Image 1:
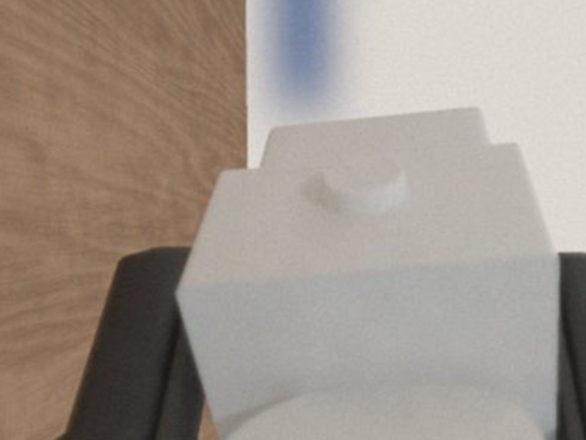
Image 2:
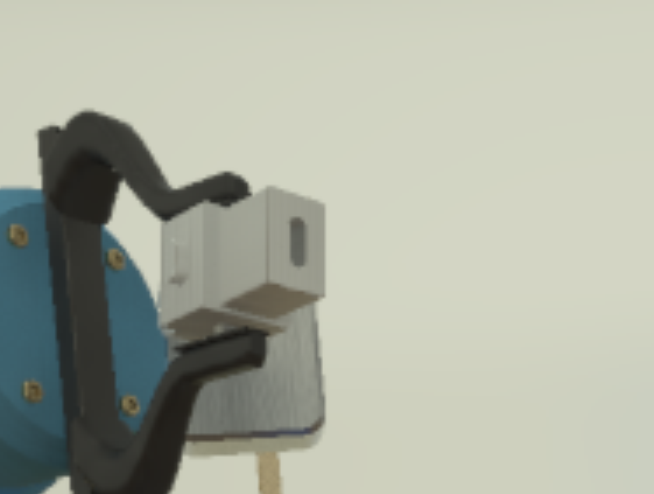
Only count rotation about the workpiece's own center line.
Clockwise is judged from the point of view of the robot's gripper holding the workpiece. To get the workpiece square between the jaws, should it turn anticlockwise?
no

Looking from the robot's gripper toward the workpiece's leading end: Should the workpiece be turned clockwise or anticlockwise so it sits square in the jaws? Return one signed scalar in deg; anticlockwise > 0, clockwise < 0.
-7

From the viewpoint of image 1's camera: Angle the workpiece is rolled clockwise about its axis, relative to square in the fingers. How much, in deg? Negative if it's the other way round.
-7

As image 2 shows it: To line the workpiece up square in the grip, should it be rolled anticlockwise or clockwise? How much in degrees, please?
7° anticlockwise
